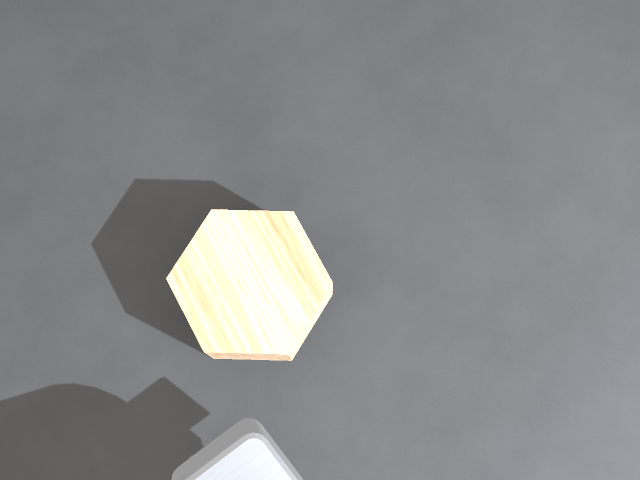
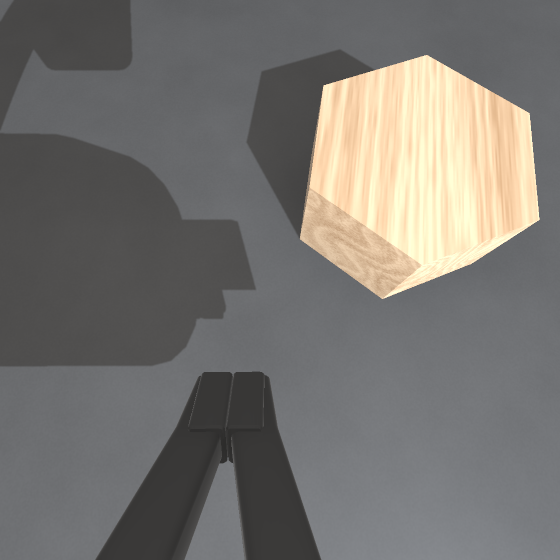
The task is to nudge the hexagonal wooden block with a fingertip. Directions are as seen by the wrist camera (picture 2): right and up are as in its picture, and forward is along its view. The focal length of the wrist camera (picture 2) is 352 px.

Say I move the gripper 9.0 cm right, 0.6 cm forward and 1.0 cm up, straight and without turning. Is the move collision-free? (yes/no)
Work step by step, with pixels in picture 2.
Path of the gripper's tip: (234, 388) to (547, 346)
Height above the table: 3.0 cm to 3.0 cm
Nothing is in the way.
Answer: yes

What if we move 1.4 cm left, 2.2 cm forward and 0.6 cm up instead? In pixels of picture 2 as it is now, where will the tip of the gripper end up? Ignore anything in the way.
(199, 352)

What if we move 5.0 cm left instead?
(52, 388)

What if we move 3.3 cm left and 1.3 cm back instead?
(85, 405)
